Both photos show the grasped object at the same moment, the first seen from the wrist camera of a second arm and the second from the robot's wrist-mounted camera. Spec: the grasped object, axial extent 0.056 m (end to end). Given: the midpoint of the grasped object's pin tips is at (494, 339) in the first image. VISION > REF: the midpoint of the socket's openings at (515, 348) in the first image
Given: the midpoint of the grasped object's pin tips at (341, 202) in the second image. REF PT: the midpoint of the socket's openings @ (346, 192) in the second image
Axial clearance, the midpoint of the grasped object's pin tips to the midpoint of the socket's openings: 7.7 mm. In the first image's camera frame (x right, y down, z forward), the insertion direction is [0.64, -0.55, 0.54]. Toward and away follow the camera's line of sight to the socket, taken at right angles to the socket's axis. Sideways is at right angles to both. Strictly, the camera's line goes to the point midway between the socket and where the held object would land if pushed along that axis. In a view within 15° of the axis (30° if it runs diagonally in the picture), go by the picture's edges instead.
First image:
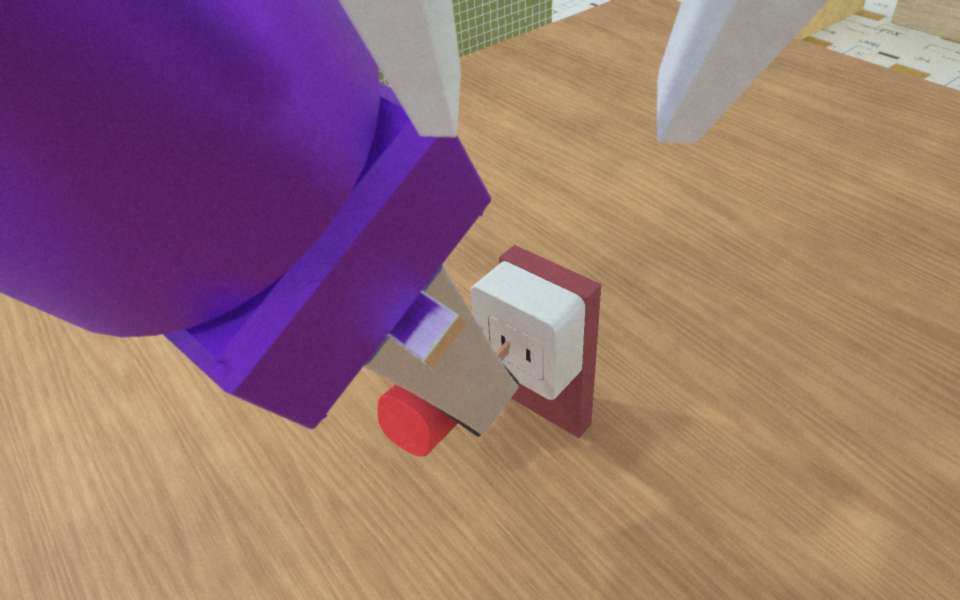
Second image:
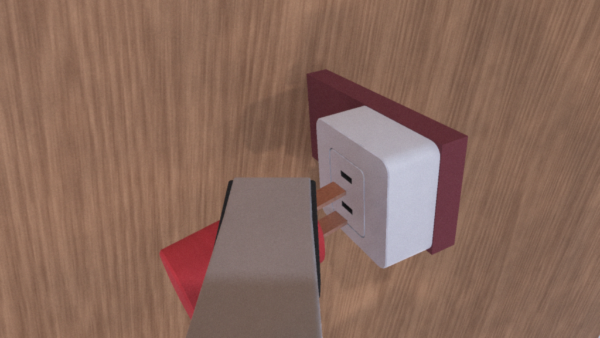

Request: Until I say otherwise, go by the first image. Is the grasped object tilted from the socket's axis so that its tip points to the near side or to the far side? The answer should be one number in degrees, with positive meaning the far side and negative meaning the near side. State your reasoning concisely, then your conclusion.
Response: If it were straight, the grasped object would be seen about 58° from end-on
It's seen about 50° from end-on
Its tail end leans 58 - 50 = 8° to the near side, so its tip points to the far side
=> 8
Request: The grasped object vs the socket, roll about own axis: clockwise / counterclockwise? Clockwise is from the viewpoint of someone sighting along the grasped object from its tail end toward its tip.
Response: clockwise
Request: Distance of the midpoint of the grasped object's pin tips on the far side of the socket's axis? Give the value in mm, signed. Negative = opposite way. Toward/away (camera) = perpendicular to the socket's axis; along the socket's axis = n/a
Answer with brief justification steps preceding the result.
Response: The first image: tip at (494, 339), socket at (515, 348)
The second image: tip at (341, 202), socket at (346, 192)
Let g be the gap along the axis, d the offset away from the first image's camera, and s the offset downward in the first image
s ≈ -8.2 mm
In the first image it looks 3.4 mm out along the axis: 0.84 g + 0.54 d + 0.01 s = 3.4
In the second image it looks 2.4 mm across the axis (down is positive): -0.94 d + 0.34 s = 2.4
Solving: g = 7.7 mm, d = -5.5 mm
=> -5.5
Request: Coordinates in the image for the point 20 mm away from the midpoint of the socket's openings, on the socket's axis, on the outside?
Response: (483, 378)
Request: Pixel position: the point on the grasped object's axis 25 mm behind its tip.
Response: (457, 375)
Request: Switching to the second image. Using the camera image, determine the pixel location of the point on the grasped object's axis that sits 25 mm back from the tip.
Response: (276, 239)
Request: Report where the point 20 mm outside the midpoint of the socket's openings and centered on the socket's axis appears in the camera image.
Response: (295, 210)
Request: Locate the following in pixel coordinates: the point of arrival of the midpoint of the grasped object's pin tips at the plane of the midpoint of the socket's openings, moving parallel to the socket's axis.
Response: (361, 195)
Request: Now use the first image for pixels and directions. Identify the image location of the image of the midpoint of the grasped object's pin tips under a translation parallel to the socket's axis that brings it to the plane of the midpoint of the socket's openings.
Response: (507, 328)
